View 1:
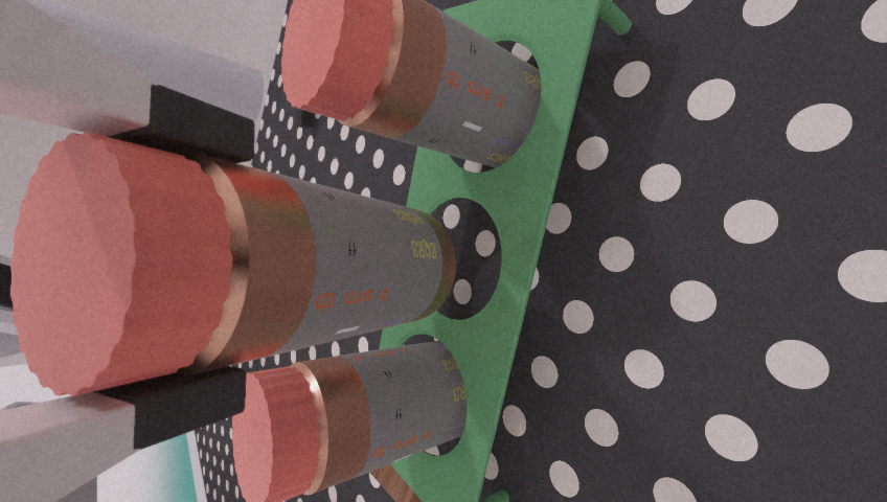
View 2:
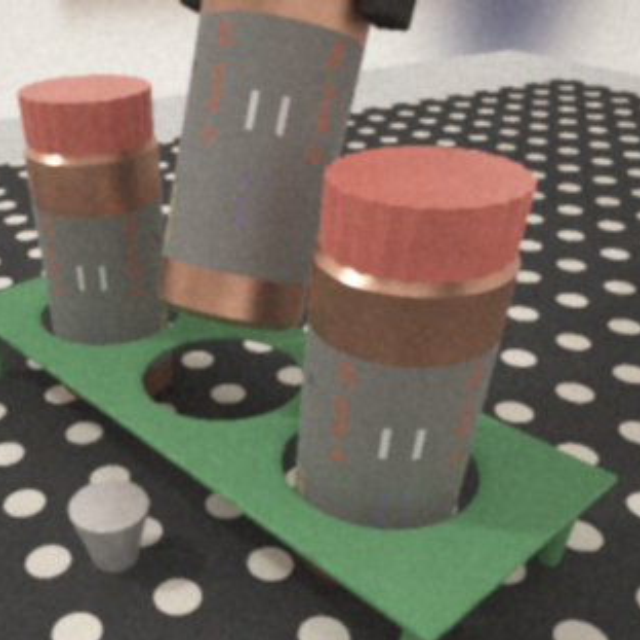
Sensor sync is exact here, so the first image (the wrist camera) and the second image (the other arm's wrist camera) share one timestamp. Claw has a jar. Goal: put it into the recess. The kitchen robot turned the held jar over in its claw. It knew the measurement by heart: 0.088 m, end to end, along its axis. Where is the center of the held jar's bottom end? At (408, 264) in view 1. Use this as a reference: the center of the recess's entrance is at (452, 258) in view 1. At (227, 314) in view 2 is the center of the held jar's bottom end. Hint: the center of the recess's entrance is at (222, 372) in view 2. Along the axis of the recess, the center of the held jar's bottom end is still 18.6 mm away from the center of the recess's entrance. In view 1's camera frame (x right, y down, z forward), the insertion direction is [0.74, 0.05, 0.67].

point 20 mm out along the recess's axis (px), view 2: (221, 303)
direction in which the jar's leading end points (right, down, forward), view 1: [0.45, 0.05, 0.89]
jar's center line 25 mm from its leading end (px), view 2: (247, 209)
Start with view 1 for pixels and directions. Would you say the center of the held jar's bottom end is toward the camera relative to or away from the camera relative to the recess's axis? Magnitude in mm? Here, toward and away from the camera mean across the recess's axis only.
away, 1.8 mm
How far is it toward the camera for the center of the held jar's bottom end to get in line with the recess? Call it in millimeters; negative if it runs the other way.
1.8
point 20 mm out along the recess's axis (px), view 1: (408, 256)
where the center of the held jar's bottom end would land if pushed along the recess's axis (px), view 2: (227, 378)
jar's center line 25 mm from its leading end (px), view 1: (360, 264)
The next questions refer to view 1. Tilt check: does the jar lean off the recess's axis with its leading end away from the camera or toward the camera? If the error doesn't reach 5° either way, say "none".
away
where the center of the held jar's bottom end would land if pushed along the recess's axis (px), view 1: (448, 265)
